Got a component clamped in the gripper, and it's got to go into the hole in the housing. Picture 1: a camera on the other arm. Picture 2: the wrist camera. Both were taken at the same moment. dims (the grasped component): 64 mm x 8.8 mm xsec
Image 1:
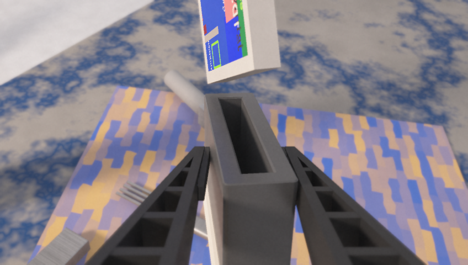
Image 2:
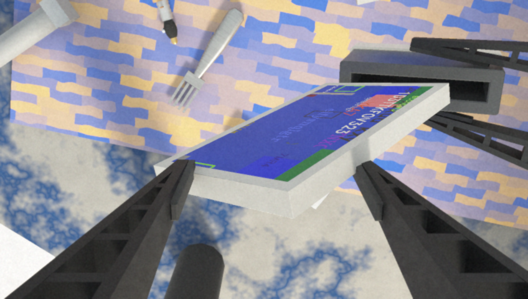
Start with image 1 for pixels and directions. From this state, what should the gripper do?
Swing the component's back end 8 degrees to the right and 20 degrees nearer to the camera, pivoting on its tip. Turn it 10 degrees clockwise, as seen from its back end. Move the component 1.9 mm to the right and 14.2 mm nearer to the camera. Then guide it straight in.

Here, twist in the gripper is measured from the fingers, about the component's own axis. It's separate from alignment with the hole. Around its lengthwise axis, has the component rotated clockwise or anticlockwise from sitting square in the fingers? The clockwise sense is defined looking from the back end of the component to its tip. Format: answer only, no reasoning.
Anticlockwise

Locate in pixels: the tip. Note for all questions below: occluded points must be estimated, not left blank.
[237, 77]

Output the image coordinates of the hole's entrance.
[241, 128]

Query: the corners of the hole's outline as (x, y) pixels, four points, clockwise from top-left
[219, 97], [241, 97], [274, 171], [241, 173]

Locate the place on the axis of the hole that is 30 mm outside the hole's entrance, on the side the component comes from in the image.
[244, 45]

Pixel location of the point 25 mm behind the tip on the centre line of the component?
[230, 10]

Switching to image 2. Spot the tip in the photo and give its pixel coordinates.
[383, 91]

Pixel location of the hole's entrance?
[416, 87]

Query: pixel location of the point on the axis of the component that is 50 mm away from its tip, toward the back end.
[322, 126]

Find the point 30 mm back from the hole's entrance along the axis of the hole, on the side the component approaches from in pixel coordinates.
[411, 103]

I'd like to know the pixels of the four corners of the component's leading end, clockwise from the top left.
[326, 82], [448, 83], [450, 102], [328, 99]

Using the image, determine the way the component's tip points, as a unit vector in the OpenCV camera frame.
[0.65, -0.36, 0.67]

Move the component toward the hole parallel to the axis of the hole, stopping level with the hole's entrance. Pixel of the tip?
[386, 84]

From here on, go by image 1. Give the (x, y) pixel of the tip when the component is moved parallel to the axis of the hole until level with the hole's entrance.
[237, 113]
